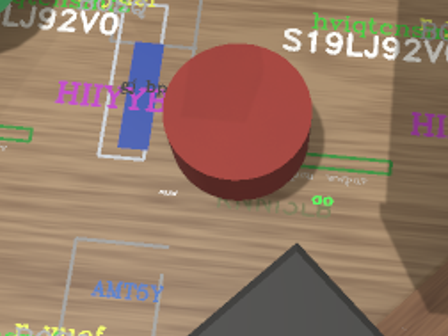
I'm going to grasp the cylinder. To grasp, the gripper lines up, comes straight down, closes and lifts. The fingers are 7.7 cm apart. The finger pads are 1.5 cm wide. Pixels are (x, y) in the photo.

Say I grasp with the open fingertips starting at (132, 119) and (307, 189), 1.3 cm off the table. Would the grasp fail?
No.
